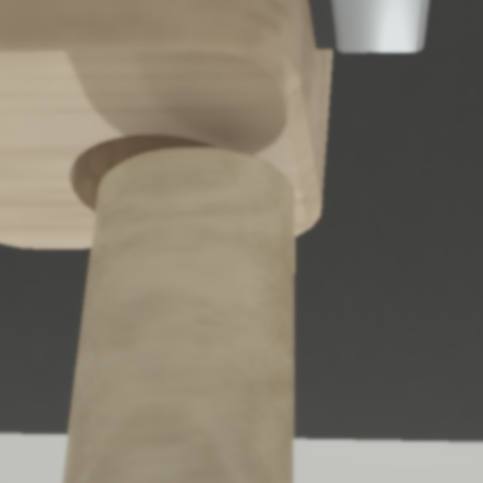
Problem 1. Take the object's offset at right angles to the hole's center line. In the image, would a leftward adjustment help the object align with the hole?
Yes
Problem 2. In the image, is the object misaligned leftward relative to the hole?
No
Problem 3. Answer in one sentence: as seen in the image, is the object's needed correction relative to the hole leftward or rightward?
Its needed correction is leftward.
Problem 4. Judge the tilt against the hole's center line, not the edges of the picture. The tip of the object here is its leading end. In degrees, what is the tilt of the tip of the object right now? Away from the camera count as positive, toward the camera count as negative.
-4°
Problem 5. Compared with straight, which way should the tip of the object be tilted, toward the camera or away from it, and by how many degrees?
Away from the camera, 4°
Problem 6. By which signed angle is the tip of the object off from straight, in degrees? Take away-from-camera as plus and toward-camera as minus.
-4°
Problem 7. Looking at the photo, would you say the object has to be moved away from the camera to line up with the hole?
Yes
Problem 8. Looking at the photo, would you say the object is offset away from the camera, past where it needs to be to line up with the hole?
No
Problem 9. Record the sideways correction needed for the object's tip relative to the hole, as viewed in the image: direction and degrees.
Right, 5°
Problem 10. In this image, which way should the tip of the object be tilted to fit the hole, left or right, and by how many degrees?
Right, 5 degrees
